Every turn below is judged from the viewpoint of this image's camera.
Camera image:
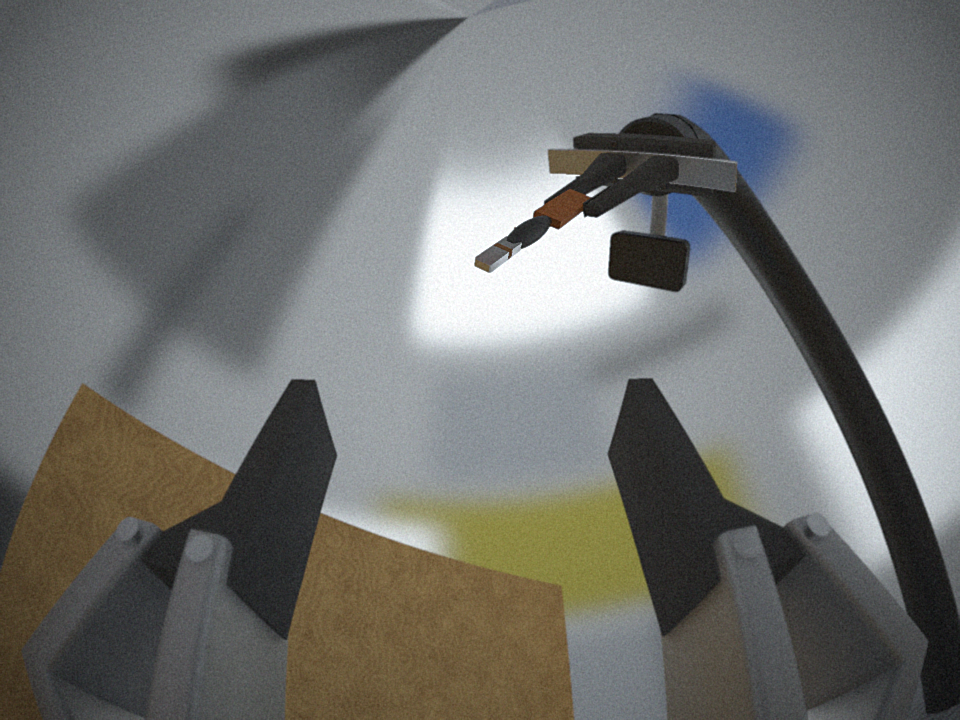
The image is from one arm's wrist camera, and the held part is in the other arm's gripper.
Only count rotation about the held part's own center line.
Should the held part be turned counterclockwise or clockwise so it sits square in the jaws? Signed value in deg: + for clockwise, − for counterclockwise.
-17.5
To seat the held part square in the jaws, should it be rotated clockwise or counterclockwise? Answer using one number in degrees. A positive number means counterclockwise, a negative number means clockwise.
17.5
